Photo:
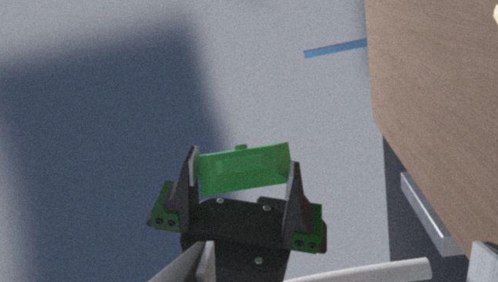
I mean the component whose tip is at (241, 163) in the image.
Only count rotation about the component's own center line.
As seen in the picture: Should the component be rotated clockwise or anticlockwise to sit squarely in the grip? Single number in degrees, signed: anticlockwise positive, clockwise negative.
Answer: -17.5
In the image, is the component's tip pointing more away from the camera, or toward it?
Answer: Toward
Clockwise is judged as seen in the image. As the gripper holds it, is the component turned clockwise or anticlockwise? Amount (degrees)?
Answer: 17.5° anticlockwise
